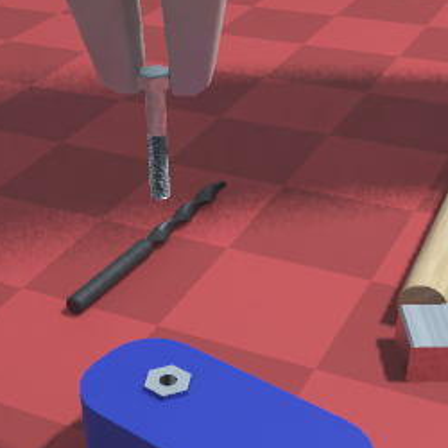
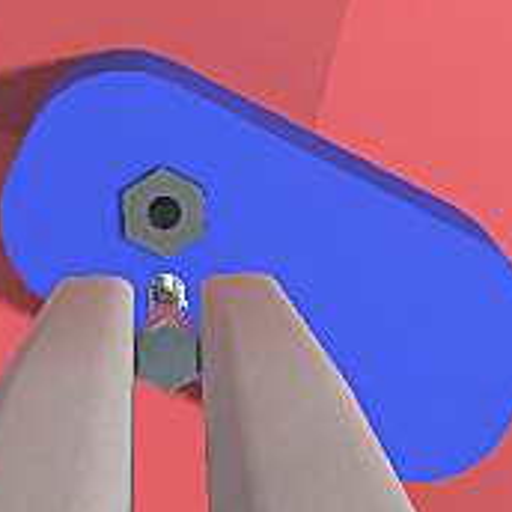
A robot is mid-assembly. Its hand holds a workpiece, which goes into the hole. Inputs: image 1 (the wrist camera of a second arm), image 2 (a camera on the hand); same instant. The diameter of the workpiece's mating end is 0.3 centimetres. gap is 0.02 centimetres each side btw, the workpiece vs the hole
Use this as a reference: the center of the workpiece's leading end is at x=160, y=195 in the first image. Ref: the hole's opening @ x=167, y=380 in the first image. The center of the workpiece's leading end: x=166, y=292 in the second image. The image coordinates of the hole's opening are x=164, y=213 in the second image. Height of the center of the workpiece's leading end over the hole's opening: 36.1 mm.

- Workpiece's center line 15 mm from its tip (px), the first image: x=155, y=100
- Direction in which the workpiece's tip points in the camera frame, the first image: [0.04, 0.77, 0.64]
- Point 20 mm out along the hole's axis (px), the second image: x=165, y=257
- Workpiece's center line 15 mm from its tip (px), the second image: x=167, y=341
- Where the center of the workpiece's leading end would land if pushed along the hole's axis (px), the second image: x=164, y=204
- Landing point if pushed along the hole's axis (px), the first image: x=168, y=377
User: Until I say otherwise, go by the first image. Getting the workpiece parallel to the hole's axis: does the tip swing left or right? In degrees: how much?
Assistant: 0 degrees
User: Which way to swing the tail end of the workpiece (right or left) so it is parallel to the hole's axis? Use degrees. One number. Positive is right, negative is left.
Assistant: 0
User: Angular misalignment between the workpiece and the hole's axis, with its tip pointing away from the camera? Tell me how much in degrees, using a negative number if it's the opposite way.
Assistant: 0
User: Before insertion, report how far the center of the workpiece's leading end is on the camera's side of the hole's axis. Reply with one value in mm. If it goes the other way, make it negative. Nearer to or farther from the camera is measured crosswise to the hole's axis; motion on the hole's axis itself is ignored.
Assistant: -0.8
